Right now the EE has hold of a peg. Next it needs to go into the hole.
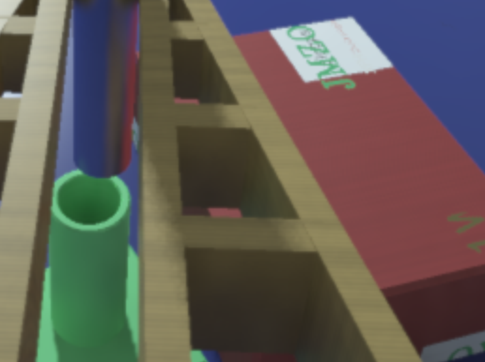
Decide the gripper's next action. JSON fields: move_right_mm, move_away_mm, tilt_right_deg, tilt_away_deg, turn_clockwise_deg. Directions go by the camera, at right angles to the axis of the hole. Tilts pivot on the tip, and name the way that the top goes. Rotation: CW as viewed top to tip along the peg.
{"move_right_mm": -2.0, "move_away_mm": 9.7, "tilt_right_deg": 0, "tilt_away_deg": 0, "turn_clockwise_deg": 0}

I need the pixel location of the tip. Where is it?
[102, 156]

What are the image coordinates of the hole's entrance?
[89, 198]

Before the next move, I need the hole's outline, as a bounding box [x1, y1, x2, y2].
[57, 174, 120, 223]

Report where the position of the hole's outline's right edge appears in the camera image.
[120, 198]

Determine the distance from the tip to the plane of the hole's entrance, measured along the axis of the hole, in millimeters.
19.8

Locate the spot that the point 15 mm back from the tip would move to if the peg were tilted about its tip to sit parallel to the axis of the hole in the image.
[103, 78]

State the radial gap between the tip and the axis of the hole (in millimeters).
9.9
